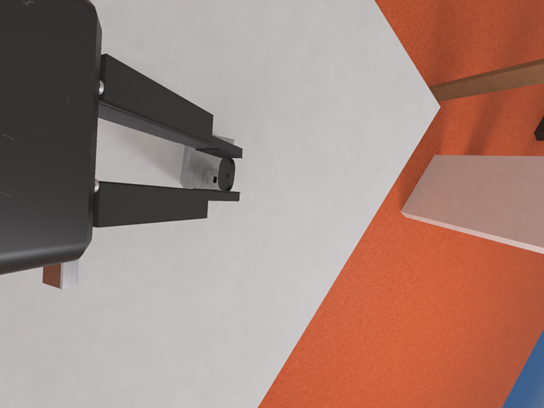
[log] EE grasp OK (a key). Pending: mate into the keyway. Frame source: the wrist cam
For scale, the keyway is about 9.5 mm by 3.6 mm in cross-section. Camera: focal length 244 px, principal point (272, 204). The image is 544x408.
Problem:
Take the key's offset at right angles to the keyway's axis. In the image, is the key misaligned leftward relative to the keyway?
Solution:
Yes

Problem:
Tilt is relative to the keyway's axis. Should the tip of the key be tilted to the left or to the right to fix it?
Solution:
The tip should be tilted to the right.

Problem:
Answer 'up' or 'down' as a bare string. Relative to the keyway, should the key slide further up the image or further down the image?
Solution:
down

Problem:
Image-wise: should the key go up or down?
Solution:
Down
